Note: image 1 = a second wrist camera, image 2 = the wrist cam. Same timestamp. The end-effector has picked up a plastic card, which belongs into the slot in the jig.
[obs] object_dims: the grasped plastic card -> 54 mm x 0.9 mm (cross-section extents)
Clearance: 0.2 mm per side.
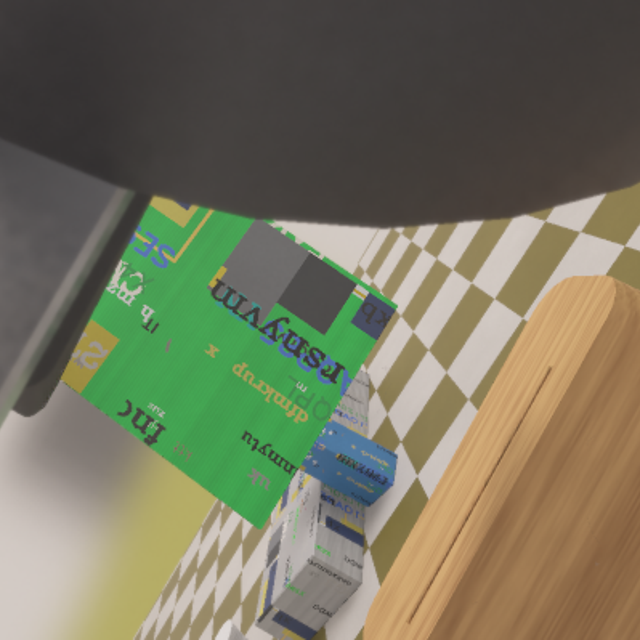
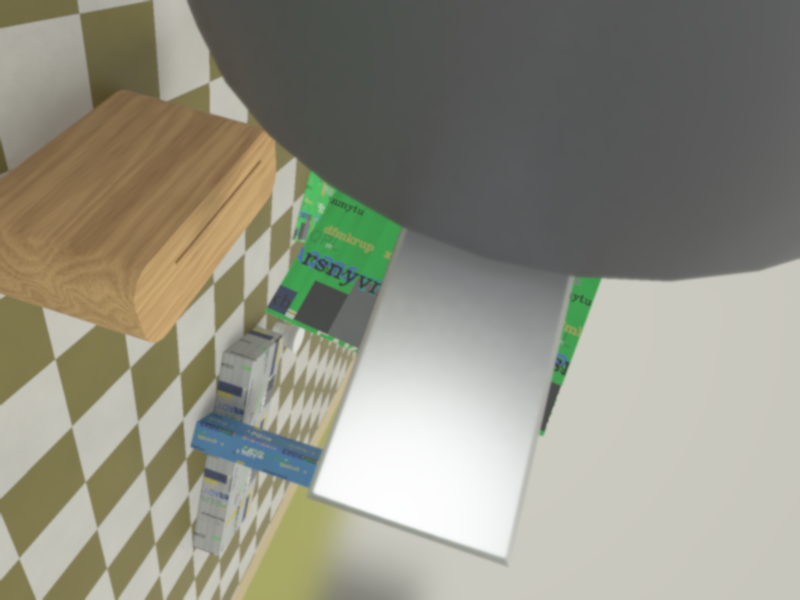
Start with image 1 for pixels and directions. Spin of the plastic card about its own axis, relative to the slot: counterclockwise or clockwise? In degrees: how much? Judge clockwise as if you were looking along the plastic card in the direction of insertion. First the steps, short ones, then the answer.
Across its tip, its midline runs from (264, 523) to (394, 311)
Matched to the slot, that would run from (253, 517) to (413, 305)
So it's rolled about 21° counterclockwise
Final answer: counterclockwise, 21°
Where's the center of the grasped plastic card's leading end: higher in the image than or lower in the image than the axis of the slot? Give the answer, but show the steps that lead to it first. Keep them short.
Tip at (332, 412), slot at (478, 496)
Gap along the axis ≈ 29.2 mm
Pushed straight in, it lands at (478, 490)
Its miss has a component of 5.5 px up in the image
Scale that way ≈ 5.37 px/mm
Offset = 5.5 / 5.37 = 1.0 mm
Final answer: higher
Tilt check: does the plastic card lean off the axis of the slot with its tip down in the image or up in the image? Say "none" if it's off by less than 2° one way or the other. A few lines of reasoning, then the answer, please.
Tip at (332, 412)
50 mm back along its center line: (121, 262)
If it were straight, that would be at (103, 290)
The difference has a component of 33.6 px up in the image
At about 4.91 px/mm, that's 33.6 / 4.91 = 6.8 mm
Its rear end leans asin(6.8 / 50) = 8° that way, so its tip points down in the image
Final answer: down
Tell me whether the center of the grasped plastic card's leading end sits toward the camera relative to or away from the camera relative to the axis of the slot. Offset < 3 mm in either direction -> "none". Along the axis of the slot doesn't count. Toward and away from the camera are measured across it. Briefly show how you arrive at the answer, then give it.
Image 1: tip at (332, 412), slot at (478, 496)
Image 2: tip at (308, 237), slot at (222, 206)
Let g be the gap along the axis, d the offset away from image 1's camera, and s the offset downward in image 1
s ≈ -1.0 mm
In image 1 it looks 27.4 mm out along the axis: 0.92 g + 0.38 d = 27.4
In image 2 it looks 1.5 mm across the axis (down is positive): 0.69 d - 0.73 s = 1.5
Solving: g = 29.3 mm, d = 1.1 mm
Final answer: none
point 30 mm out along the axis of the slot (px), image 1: (327, 415)
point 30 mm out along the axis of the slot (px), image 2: (312, 232)
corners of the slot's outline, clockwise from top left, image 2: (259, 160), (259, 163), (178, 262), (177, 259)
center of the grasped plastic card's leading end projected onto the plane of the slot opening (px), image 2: (221, 211)
